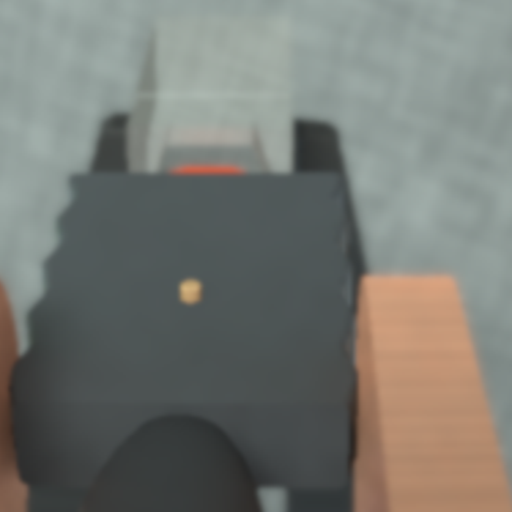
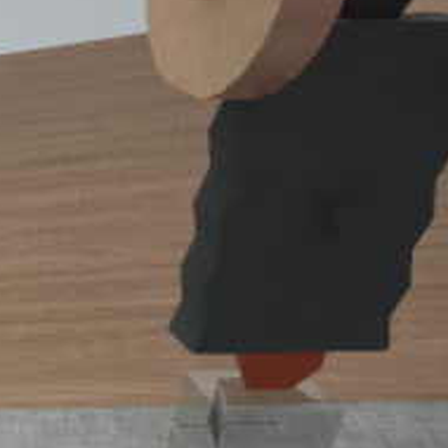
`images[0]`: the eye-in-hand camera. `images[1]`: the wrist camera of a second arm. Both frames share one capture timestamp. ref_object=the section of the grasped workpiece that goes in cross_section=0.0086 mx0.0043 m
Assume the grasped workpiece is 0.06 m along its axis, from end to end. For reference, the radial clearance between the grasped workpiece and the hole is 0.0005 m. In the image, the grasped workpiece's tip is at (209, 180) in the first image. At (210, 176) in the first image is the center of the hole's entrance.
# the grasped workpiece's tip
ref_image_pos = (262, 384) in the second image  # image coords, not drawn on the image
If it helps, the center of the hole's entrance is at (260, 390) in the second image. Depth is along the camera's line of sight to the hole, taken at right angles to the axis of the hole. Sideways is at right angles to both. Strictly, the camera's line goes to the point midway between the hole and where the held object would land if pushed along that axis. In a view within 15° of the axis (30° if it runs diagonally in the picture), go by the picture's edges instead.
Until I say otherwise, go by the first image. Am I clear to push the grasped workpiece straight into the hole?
Yes. It's lined up and straight, so push it straight in.

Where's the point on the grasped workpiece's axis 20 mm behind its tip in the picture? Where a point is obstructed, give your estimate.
(196, 299)

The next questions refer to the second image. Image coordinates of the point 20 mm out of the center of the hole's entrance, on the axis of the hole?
(307, 218)

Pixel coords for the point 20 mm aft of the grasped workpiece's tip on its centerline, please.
(309, 210)

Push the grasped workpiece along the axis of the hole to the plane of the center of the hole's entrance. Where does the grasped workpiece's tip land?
(260, 390)

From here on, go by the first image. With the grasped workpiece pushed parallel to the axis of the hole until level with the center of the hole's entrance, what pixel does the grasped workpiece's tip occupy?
(210, 176)
